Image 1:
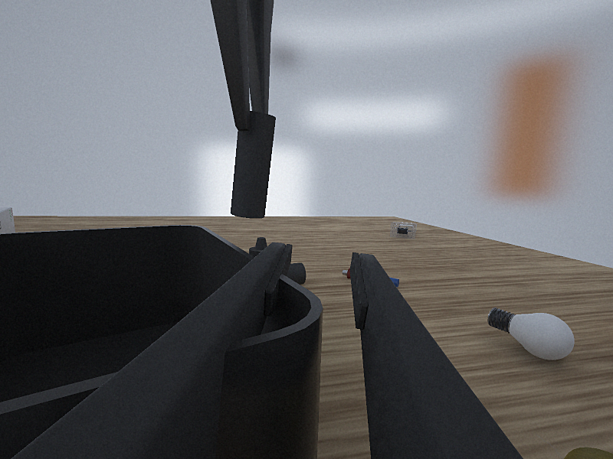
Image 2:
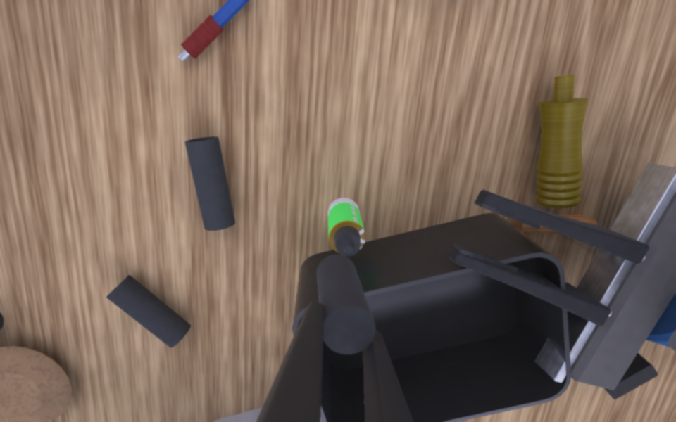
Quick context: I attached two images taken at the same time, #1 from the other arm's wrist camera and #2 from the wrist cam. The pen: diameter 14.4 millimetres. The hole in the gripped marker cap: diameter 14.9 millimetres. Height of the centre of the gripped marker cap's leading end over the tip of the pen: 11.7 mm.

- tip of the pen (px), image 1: x=261, y=237
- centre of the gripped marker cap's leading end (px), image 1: x=247, y=215
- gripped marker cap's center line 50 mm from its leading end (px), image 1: x=257, y=121
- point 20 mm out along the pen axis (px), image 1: x=261, y=201
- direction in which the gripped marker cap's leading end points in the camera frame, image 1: [-0.14, 0.97, 0.18]
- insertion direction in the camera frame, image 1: [-0.03, 0.99, 0.16]
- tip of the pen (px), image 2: x=348, y=249
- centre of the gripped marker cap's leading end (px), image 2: x=336, y=272
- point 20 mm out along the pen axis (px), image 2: x=351, y=268
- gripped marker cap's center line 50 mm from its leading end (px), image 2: x=348, y=326
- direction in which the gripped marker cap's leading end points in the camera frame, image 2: [-0.09, -0.22, 0.97]
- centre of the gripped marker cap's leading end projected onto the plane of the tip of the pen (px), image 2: x=335, y=261
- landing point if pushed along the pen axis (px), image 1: x=247, y=236
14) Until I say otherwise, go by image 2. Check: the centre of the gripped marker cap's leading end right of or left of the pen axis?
left
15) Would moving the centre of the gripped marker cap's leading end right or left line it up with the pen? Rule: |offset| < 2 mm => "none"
right
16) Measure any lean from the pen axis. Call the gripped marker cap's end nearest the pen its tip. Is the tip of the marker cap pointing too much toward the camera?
No
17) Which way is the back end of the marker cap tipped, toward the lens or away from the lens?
Toward the lens
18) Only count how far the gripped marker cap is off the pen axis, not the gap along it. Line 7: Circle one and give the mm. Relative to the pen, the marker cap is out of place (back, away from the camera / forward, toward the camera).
Back, away from the camera, 5.9 mm
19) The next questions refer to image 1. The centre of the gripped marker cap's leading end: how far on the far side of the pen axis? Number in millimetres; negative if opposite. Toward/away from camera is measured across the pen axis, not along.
+5.7
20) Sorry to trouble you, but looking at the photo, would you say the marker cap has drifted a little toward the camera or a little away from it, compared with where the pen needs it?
away
